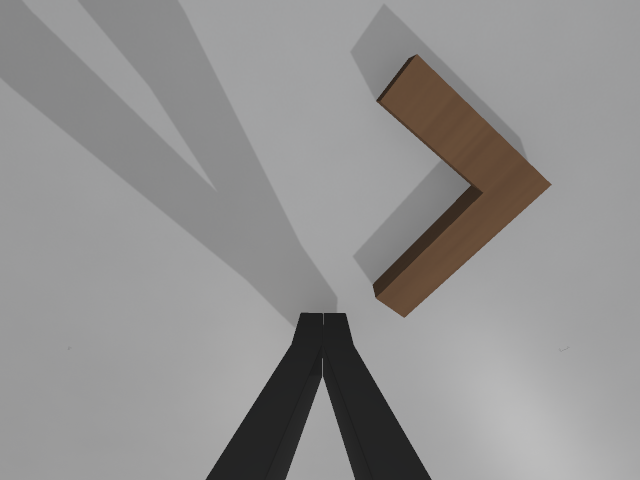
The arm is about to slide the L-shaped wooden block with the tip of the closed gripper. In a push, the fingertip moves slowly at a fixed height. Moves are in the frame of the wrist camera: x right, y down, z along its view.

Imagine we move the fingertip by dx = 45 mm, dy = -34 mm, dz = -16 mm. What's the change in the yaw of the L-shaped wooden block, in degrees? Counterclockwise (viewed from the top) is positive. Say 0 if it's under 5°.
22

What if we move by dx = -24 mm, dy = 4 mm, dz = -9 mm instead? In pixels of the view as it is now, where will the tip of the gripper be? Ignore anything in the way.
(265, 343)
